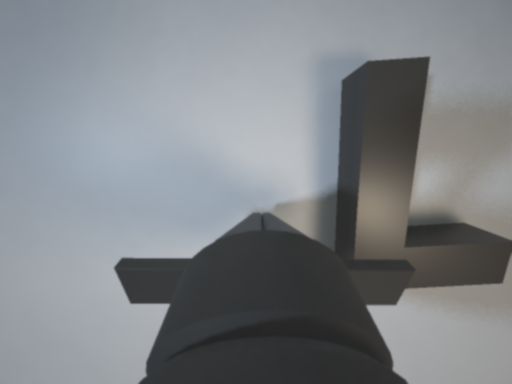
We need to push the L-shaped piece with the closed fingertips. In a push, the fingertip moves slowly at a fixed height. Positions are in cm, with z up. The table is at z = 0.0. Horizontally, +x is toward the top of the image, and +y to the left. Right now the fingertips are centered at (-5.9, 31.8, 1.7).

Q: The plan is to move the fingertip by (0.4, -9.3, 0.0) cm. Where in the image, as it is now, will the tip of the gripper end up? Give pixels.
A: (409, 212)

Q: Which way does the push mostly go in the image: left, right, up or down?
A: right

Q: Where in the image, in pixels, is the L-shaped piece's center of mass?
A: (392, 210)

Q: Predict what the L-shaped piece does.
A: It slides along with almost no turn.

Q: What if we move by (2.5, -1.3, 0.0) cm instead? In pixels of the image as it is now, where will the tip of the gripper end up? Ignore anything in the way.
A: (282, 180)

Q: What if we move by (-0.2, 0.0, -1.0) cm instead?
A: (260, 216)

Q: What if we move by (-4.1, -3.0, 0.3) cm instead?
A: (305, 278)

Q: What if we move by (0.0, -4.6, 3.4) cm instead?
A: (363, 247)

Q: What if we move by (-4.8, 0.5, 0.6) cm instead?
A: (253, 290)
